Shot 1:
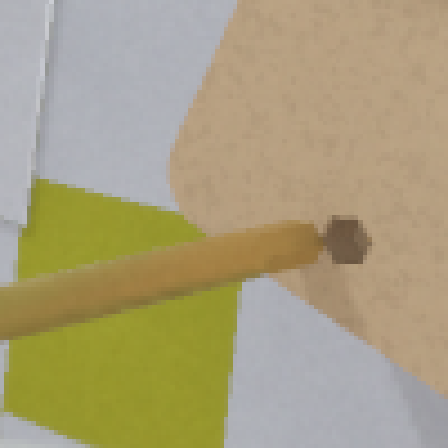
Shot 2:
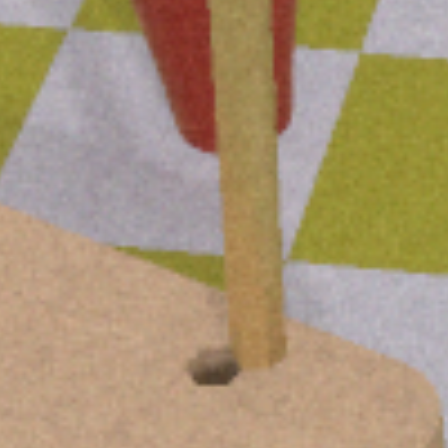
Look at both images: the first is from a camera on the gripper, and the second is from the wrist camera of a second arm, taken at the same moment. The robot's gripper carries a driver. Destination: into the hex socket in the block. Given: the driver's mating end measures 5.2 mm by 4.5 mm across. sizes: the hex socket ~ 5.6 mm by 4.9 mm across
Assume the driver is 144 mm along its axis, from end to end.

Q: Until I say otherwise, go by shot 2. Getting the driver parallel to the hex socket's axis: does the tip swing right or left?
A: right

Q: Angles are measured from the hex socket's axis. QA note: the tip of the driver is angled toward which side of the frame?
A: Left

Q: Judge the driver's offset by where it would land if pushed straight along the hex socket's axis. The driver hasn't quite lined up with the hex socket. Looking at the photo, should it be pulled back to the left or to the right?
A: It should be pulled back to the left.

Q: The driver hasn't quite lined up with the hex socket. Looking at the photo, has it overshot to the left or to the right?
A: It has overshot to the right.

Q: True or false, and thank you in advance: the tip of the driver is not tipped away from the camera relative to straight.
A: True

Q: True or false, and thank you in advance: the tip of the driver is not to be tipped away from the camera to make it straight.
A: False
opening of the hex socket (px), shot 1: (345, 241)
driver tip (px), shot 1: (304, 240)
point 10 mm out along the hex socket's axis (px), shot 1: (289, 246)
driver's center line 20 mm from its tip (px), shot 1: (180, 270)
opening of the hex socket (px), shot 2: (215, 364)
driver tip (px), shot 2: (258, 356)
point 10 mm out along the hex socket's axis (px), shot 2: (201, 286)
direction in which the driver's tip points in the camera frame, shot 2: [-0.01, 0.84, 0.55]
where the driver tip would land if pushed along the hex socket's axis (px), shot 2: (259, 362)
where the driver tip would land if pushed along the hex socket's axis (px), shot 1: (308, 240)

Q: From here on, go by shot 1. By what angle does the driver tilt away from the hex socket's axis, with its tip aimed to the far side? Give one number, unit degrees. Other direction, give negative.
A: -4

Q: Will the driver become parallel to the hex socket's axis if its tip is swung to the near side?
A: no
